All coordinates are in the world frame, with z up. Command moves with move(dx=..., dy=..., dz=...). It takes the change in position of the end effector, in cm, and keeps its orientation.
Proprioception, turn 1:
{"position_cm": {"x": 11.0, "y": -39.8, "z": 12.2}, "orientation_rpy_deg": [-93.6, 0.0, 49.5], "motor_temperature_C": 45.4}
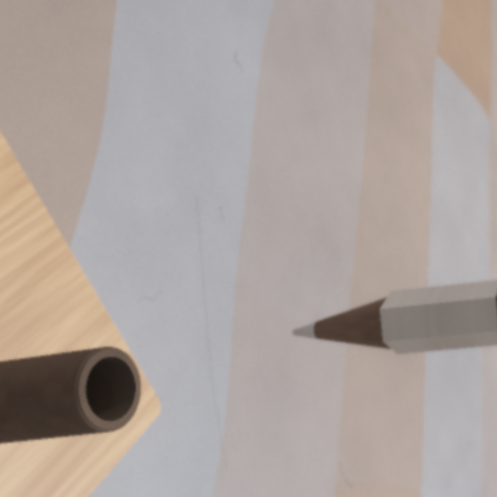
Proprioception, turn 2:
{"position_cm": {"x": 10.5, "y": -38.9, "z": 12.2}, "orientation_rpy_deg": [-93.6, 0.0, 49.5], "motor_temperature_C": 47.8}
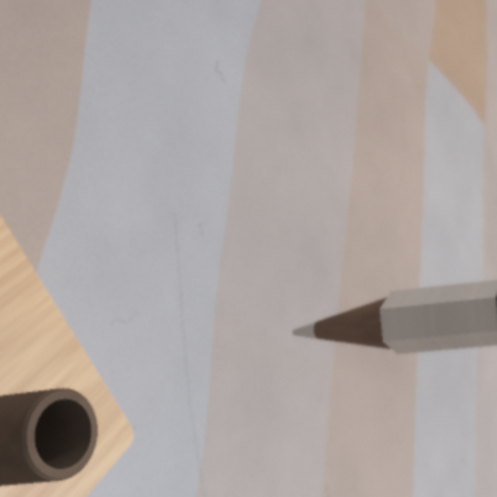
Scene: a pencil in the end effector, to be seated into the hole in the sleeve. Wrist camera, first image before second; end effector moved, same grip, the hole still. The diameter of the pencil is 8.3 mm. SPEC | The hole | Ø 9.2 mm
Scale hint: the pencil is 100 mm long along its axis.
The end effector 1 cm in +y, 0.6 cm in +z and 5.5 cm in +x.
move(dx=5.5, dy=1.0, dz=0.6)

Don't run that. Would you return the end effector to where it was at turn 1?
move(dx=0.5, dy=-0.9, dz=0.0)

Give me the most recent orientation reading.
[-93.6, 0.0, 49.5]
